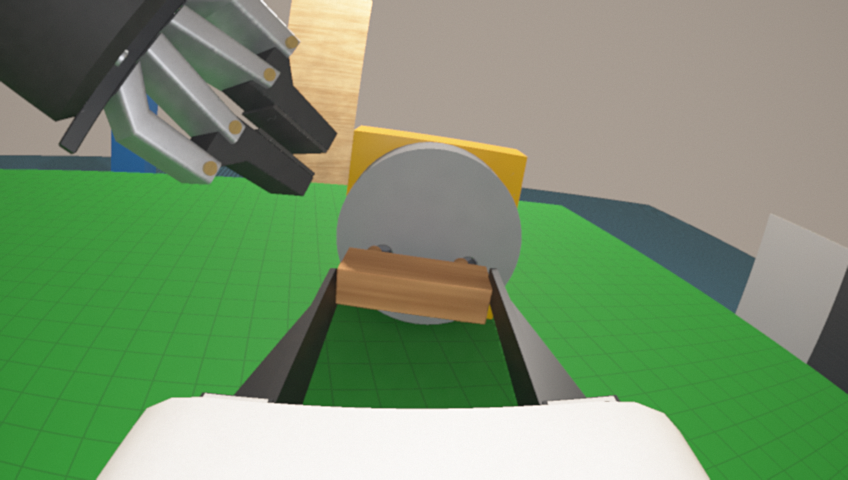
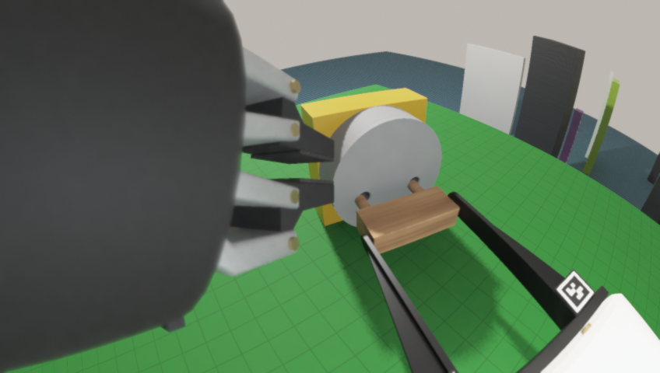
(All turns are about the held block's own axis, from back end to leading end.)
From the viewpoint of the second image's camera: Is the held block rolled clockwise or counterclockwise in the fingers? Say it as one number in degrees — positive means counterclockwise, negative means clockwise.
-8
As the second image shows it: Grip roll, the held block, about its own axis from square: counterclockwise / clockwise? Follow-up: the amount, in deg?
8 deg clockwise
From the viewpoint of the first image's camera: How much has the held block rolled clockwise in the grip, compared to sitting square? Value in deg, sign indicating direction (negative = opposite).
8
